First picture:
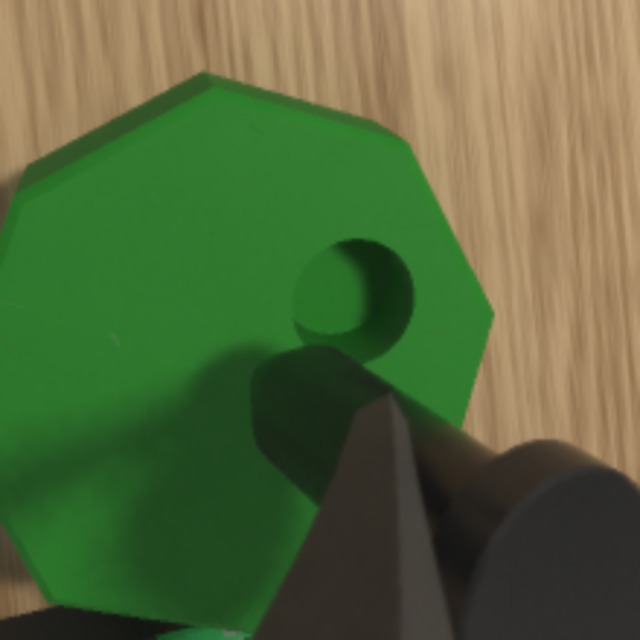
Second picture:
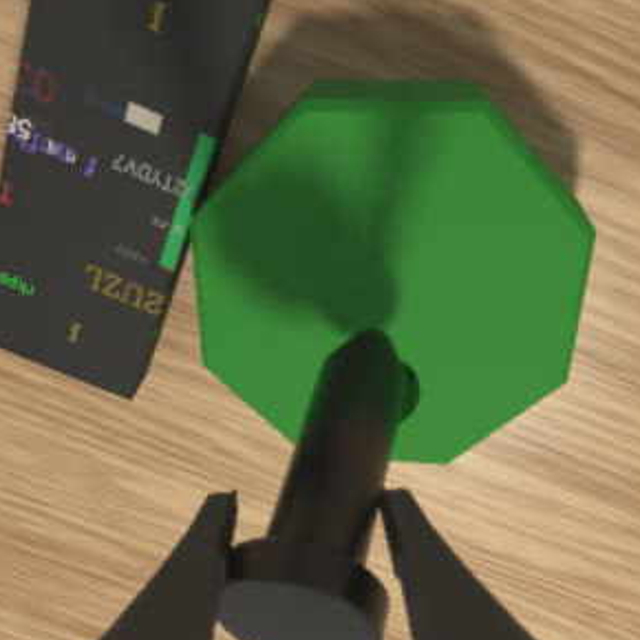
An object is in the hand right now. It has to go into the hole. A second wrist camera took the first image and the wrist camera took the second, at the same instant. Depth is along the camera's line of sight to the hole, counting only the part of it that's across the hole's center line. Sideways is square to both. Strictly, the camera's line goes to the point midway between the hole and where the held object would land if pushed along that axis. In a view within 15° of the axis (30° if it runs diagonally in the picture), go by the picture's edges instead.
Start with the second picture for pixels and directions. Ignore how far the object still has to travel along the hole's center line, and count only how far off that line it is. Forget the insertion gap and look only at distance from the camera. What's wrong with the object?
Too close to the camera.

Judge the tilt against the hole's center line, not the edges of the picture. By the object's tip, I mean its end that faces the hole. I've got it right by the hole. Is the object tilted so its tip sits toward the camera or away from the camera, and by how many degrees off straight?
Tip toward the camera, 16°

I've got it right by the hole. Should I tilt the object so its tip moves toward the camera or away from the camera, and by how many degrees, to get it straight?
Tip away from the camera, 16°

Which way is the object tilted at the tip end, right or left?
Right

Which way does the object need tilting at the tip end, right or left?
Left

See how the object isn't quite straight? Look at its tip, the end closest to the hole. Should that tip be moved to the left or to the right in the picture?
Left
